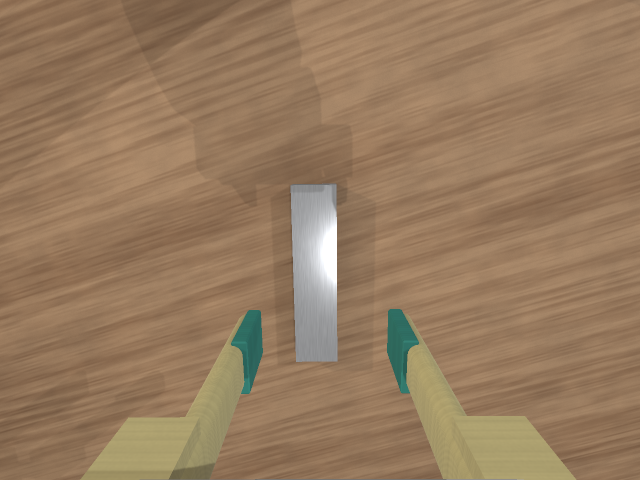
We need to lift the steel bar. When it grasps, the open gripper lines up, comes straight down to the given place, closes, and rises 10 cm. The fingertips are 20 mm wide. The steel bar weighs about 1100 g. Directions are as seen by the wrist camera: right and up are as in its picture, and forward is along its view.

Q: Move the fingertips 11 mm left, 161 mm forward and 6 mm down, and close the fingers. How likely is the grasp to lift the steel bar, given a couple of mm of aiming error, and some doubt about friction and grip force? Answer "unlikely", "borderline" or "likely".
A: borderline
